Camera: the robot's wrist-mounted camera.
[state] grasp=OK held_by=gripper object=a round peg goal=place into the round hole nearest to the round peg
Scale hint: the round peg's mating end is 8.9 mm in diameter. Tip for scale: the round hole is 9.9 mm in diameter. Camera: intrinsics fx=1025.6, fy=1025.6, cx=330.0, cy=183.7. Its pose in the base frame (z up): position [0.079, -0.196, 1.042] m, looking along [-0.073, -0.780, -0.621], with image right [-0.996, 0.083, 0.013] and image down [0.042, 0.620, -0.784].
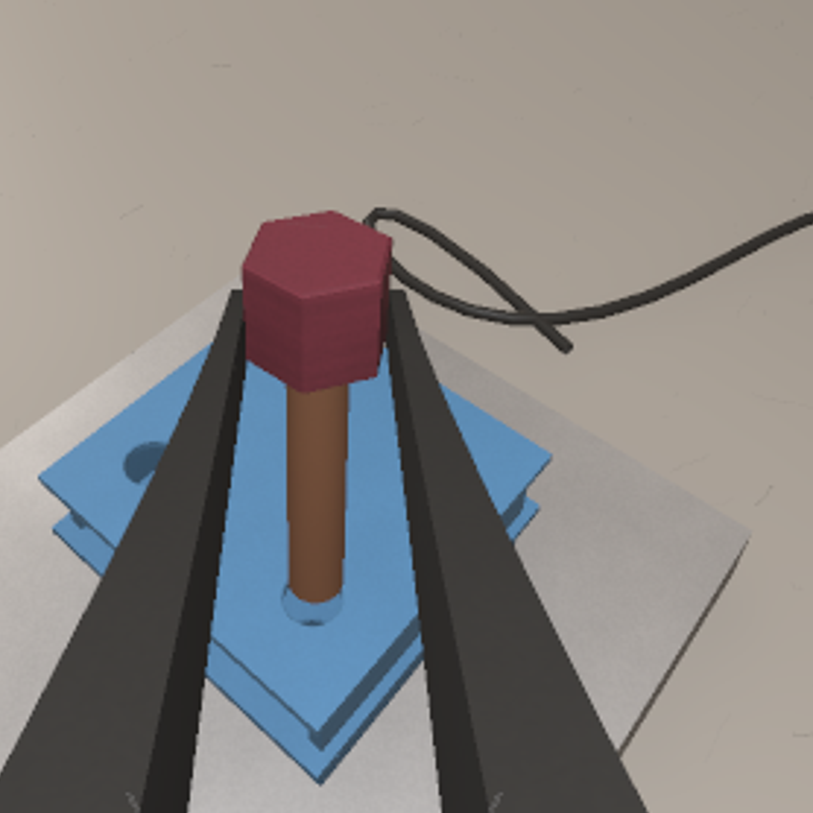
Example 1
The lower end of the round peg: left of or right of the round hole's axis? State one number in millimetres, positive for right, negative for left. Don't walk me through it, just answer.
0
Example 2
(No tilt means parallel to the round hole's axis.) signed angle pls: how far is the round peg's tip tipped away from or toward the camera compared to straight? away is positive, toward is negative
-8°
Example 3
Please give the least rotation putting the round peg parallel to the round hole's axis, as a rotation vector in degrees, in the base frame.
[-8, 1, 0]
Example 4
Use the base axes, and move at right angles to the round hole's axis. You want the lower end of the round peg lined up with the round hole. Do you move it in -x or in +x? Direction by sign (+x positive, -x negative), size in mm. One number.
0
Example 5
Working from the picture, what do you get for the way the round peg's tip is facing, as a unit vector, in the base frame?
[0.01, 0.14, -0.99]
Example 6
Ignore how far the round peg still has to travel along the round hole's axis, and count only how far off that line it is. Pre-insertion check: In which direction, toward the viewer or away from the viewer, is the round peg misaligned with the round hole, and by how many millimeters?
Toward the viewer, 3 mm
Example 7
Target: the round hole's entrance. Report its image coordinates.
[312, 596]
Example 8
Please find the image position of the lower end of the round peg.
[315, 583]
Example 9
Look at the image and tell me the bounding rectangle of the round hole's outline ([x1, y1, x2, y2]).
[283, 569, 342, 624]
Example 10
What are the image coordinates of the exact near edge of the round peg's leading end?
[315, 602]
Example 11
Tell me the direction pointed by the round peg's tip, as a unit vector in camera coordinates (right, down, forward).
[-0.01, 0.86, 0.50]
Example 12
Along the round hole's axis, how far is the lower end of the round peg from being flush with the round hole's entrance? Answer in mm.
9 mm
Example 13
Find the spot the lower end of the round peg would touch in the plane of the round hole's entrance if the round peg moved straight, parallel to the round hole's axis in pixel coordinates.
[315, 613]
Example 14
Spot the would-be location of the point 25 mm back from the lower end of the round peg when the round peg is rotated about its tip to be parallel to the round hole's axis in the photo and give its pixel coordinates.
[316, 489]
